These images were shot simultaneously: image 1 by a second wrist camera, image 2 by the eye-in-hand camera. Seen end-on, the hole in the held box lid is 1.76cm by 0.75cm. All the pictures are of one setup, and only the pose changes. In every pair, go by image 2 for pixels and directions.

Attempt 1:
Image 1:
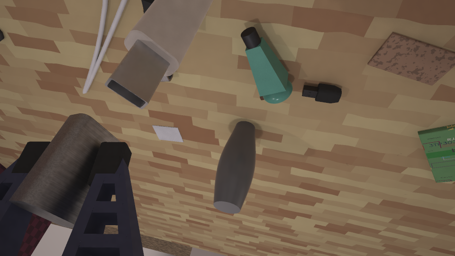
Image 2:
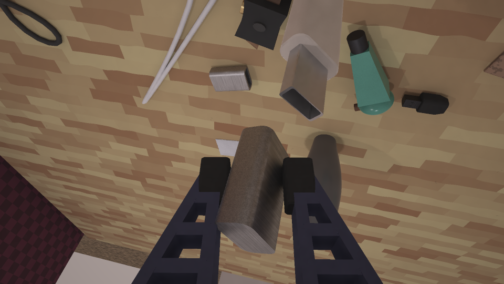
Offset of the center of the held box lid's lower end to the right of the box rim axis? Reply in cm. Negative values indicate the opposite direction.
-0.8
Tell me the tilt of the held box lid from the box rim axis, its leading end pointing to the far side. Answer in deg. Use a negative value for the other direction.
-2
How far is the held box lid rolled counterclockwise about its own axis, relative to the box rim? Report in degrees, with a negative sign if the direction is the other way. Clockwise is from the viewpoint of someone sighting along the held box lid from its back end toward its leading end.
-24
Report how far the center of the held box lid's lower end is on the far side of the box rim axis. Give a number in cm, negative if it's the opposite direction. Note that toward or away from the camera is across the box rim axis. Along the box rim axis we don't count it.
1.0
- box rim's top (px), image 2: (301, 104)
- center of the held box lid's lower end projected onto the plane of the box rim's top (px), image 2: (273, 120)
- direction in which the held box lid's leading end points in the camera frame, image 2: [0.22, -0.78, 0.58]
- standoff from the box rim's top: 1.2 cm

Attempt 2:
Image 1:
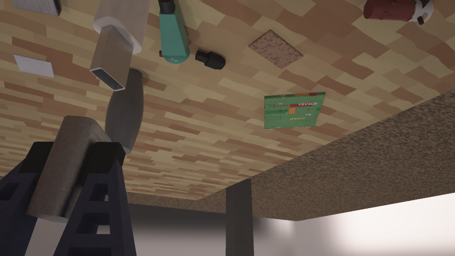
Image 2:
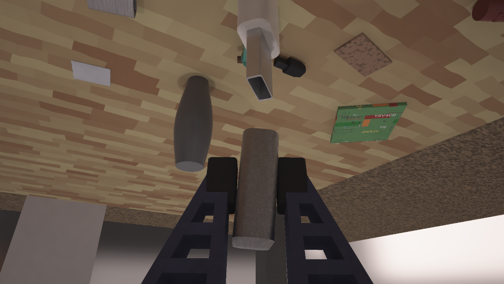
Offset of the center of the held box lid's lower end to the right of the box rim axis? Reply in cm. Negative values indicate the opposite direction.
0.0
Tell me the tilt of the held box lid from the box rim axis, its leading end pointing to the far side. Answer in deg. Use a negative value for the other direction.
0
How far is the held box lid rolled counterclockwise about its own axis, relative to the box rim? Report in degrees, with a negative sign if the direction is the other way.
-22
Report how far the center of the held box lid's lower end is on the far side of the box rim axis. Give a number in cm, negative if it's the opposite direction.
-0.3
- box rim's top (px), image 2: (260, 88)
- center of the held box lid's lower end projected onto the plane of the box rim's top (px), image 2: (258, 83)
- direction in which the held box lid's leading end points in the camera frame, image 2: [0.08, -0.88, 0.46]
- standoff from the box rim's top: 2.5 cm

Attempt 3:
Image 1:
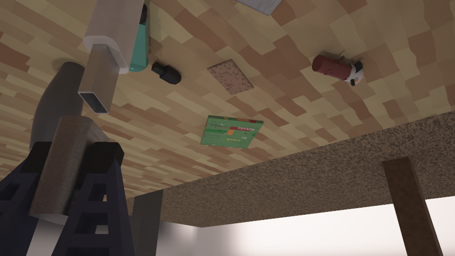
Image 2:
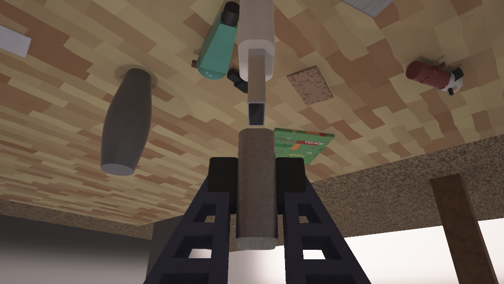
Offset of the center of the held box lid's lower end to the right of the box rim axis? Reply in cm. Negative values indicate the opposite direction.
0.0
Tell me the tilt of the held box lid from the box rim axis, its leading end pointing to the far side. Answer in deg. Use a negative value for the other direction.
0
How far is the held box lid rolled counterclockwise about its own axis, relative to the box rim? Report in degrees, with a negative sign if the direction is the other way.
0
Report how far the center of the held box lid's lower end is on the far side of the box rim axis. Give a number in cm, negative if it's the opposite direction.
0.0
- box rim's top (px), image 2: (256, 114)
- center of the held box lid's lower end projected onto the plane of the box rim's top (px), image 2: (256, 114)
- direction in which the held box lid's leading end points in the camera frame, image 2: [0.01, -0.88, 0.47]
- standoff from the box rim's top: 1.2 cm

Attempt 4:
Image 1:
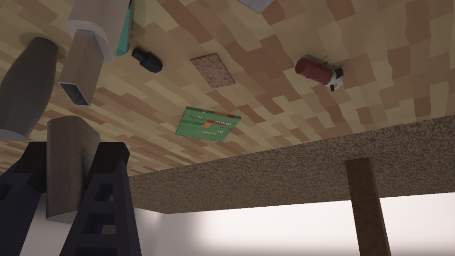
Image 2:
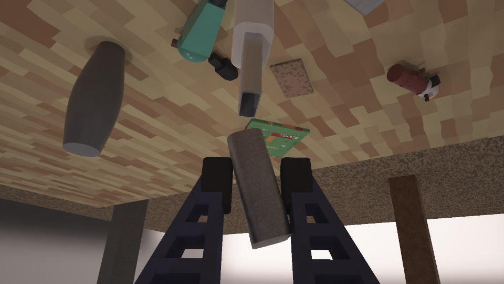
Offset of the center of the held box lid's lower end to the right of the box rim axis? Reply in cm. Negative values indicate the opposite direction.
-0.1
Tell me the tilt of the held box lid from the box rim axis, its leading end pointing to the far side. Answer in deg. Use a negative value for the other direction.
-1
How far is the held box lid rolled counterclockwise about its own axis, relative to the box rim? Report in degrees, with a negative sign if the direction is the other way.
7
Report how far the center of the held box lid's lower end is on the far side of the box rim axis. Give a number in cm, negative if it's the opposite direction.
0.8
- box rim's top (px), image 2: (248, 105)
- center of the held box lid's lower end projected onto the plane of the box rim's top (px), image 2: (245, 118)
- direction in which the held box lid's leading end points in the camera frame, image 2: [-0.24, -0.88, 0.40]
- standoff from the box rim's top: 1.0 cm
